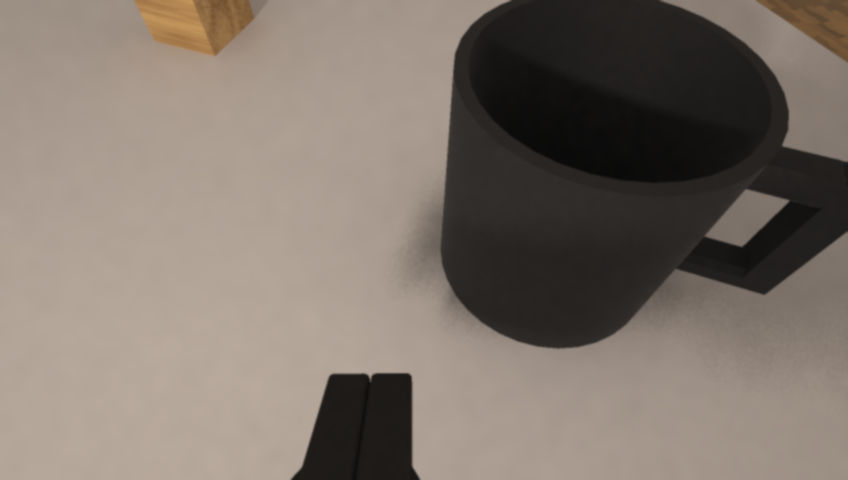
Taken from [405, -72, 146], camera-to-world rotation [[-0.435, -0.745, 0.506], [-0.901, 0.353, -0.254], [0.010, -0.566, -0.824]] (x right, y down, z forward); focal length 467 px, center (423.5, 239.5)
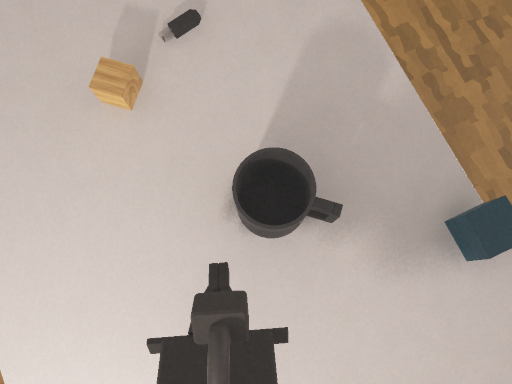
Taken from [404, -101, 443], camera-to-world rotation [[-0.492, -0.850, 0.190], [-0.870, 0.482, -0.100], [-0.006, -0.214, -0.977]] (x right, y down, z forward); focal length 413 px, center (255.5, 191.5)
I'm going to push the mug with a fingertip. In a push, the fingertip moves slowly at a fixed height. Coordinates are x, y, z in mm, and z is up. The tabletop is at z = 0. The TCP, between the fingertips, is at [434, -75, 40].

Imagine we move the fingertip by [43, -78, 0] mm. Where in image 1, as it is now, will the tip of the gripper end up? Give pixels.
[553, 167]

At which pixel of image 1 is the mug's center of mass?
[584, 199]

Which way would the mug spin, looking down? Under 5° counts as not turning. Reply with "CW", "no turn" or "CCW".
CW
